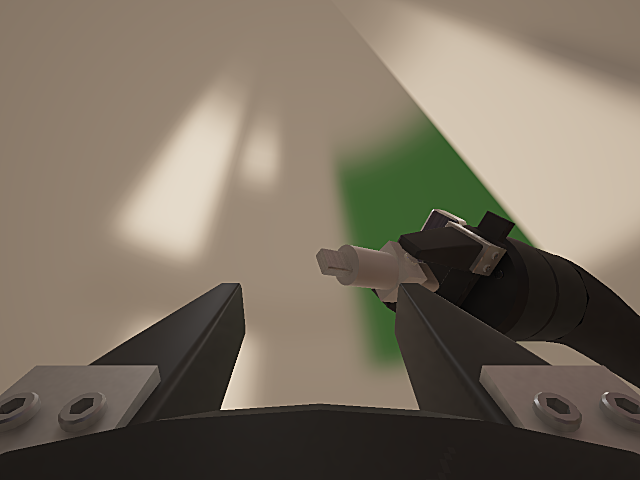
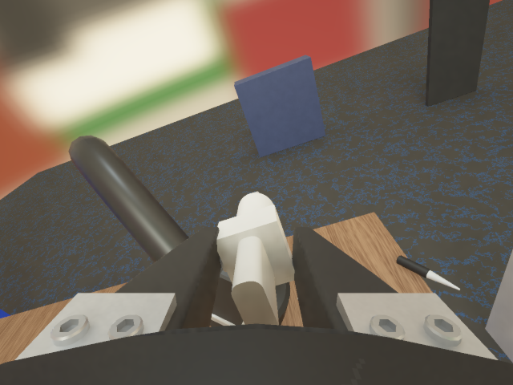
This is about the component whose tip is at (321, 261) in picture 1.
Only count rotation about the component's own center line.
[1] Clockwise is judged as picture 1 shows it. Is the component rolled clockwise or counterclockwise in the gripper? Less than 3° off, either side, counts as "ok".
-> clockwise
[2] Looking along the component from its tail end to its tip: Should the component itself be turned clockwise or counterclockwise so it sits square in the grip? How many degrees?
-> 19.3° clockwise
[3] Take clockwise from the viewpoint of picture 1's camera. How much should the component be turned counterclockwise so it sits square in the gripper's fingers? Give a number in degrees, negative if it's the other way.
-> 19.3
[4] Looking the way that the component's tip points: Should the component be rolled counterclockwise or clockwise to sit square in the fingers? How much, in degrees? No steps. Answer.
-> 19.3° clockwise
